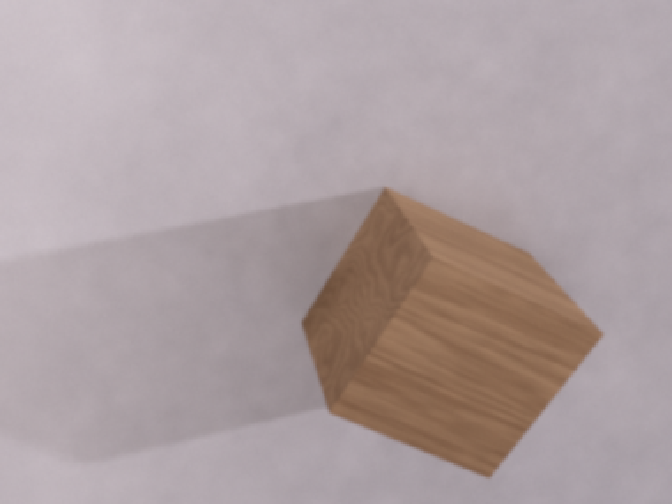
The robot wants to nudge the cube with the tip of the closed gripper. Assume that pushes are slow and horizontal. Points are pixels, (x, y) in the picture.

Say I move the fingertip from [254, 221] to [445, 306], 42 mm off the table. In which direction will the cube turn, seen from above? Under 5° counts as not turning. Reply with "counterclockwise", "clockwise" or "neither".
clockwise
